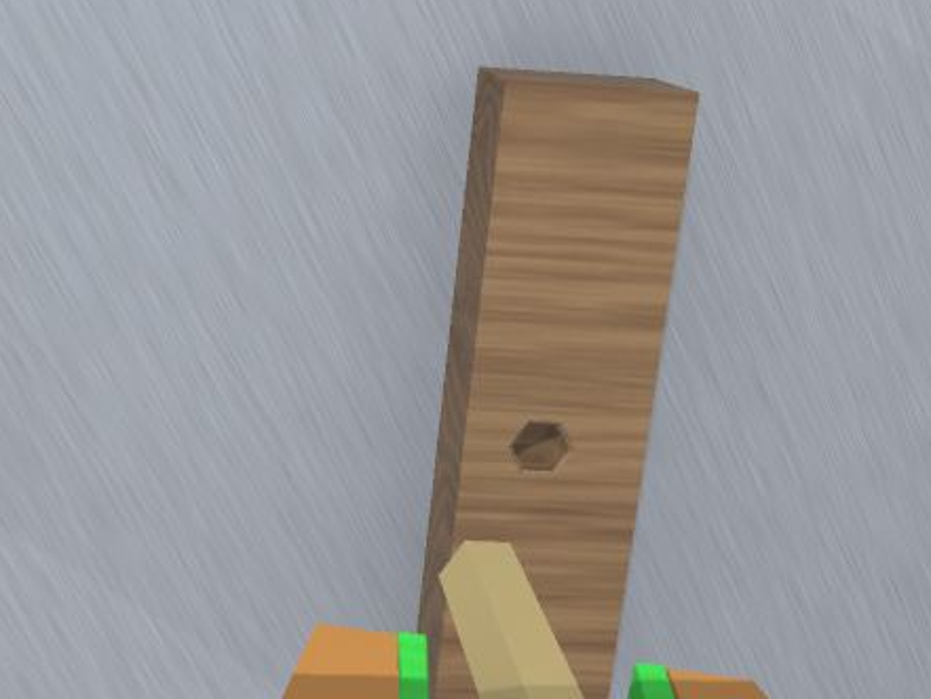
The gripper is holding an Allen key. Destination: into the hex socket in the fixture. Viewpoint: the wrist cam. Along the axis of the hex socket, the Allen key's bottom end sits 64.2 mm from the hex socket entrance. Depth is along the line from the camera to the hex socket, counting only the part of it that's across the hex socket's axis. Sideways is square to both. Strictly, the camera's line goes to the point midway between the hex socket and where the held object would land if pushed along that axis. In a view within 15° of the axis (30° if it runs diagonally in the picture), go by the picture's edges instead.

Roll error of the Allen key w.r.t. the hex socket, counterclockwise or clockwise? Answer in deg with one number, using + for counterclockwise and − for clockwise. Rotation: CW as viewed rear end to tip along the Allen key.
0
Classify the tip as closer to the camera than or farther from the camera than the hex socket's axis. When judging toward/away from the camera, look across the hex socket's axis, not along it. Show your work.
Tip at [481, 574], hex socket at [541, 449]
Gap along the axis ≈ 64.2 mm
Pushed straight in, it lands at [386, 340]
Its miss has a component of 168.3 px closer to the camera
Scale that way ≈ 6.11 px/mm
Offset = 168.3 / 6.11 = 27.5 mm
So: Closer
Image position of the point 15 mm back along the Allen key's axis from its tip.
[523, 675]
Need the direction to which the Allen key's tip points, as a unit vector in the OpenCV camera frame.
[-0.04, -0.21, 0.98]
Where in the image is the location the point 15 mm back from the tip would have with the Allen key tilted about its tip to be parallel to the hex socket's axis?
[523, 675]
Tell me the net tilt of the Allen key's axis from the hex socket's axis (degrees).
0°
